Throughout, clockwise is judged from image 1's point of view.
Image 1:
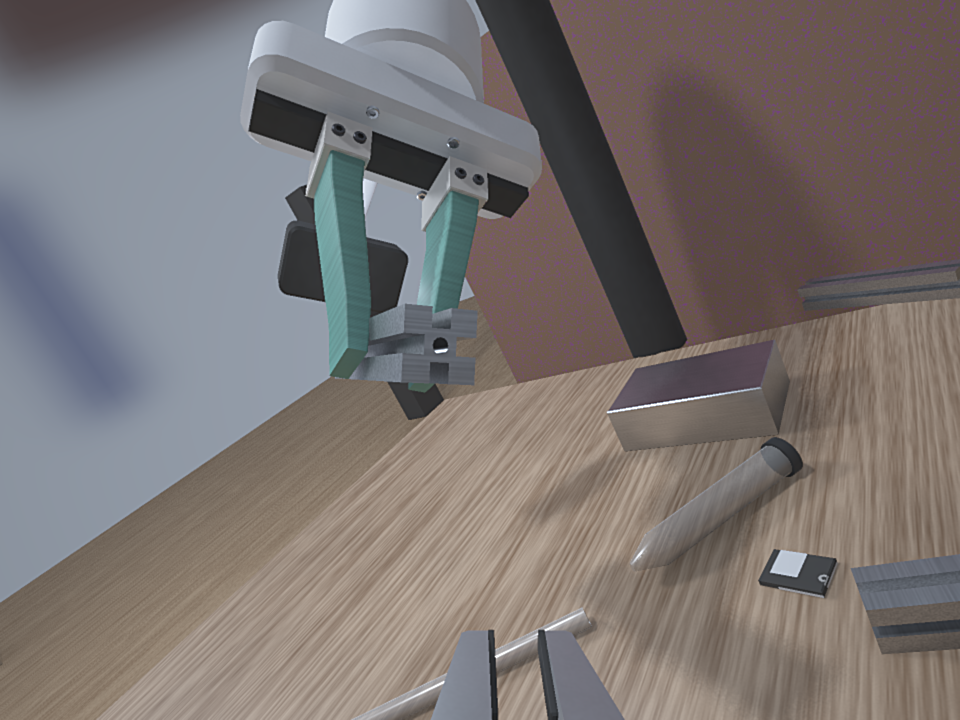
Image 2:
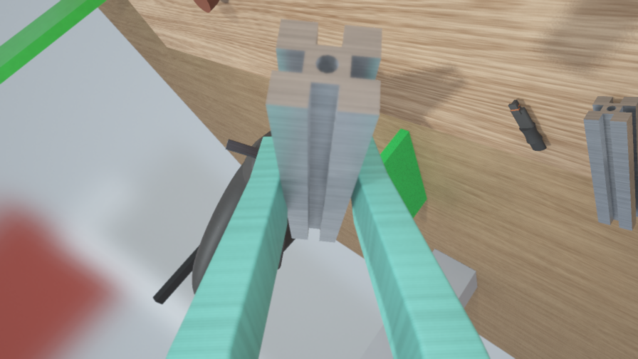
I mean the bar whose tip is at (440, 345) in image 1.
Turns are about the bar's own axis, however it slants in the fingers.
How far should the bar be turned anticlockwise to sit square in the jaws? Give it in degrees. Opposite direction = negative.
-7
